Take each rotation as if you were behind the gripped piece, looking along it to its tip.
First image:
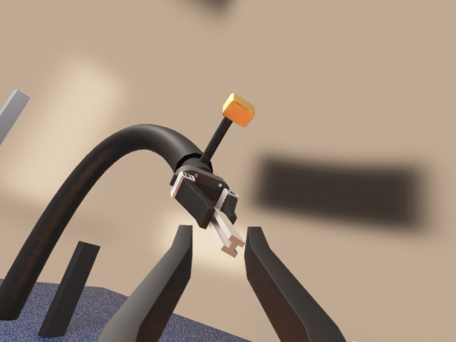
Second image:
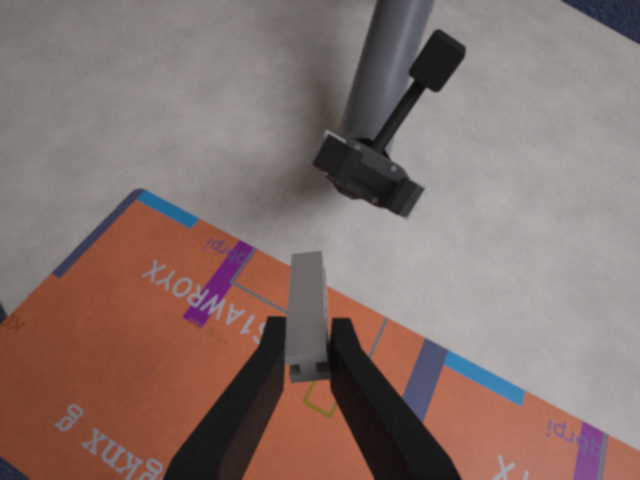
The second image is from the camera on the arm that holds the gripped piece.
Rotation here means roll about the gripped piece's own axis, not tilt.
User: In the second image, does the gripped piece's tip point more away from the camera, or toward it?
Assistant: Away

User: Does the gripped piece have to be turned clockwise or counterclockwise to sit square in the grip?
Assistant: Clockwise

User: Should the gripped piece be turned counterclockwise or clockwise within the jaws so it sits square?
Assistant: Clockwise
